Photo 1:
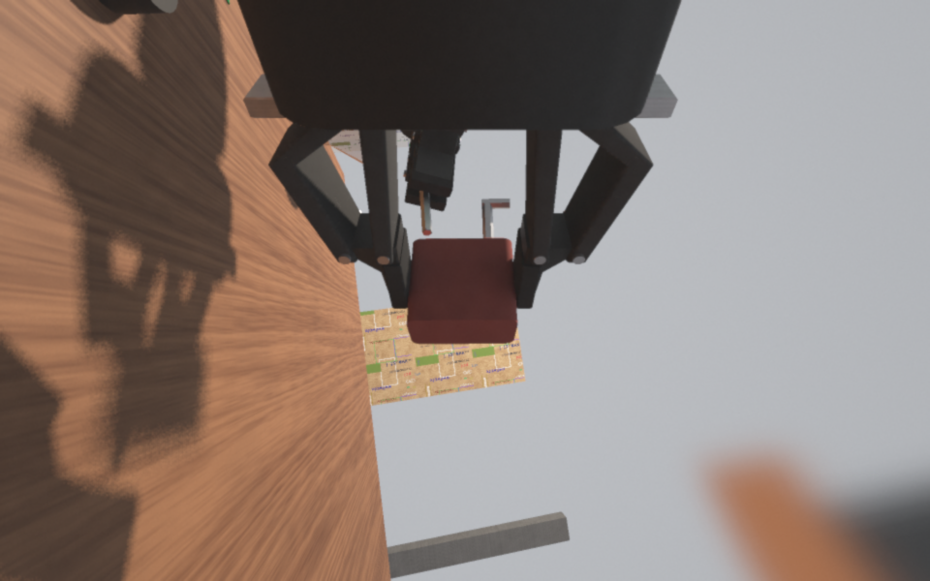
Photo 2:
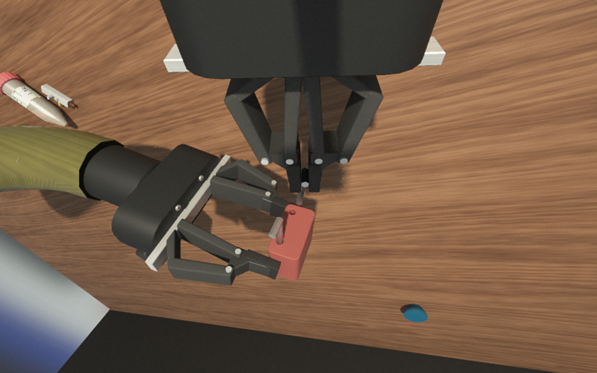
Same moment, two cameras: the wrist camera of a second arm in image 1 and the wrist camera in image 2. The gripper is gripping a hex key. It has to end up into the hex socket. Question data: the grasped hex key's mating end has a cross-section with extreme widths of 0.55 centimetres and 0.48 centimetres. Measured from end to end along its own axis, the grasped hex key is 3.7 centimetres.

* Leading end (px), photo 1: (427, 233)
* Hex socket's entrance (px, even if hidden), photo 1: (429, 246)
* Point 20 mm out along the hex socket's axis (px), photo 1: (430, 215)
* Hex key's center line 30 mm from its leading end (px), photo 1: (424, 193)
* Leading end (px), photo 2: (298, 203)
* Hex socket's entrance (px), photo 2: (292, 211)
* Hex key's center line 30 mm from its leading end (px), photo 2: (304, 176)
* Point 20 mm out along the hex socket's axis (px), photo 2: (292, 197)
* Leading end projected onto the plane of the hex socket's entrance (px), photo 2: (298, 211)
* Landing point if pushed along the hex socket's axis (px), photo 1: (426, 252)
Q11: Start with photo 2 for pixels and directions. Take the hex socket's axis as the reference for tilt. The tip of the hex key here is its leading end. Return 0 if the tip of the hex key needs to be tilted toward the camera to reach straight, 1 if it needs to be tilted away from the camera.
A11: 1
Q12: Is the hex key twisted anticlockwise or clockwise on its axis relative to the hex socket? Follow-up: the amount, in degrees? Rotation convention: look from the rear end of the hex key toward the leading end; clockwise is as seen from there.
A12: Unclear from this view: probably between 13.0° anticlockwise and 47.0° anticlockwise. I'd look again from closer, or from another side.
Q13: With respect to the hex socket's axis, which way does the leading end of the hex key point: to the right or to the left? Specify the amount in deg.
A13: Left, 6.1°
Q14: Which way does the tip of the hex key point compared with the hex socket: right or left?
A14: Left
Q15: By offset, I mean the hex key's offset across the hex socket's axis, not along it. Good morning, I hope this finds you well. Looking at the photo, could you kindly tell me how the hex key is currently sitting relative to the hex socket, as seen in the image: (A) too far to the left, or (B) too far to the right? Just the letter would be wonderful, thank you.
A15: B
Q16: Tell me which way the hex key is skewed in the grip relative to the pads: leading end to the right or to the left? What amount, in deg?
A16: Left, 9.2°
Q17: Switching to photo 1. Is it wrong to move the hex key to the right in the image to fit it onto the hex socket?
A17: No
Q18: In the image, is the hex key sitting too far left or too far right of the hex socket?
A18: Left
